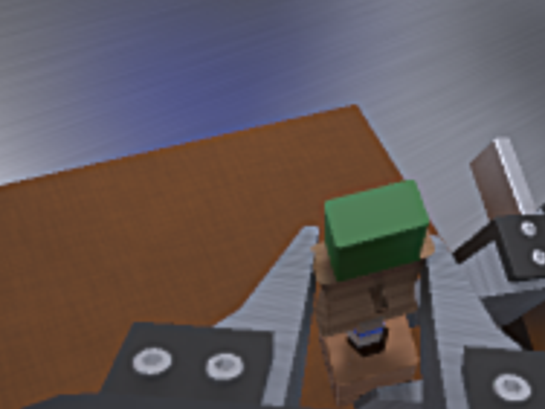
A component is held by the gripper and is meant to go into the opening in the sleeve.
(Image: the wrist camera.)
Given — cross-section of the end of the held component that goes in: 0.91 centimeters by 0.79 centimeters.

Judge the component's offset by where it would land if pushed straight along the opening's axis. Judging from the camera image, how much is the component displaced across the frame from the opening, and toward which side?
1.1 mm toward the left
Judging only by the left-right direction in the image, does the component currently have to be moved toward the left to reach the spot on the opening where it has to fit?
No
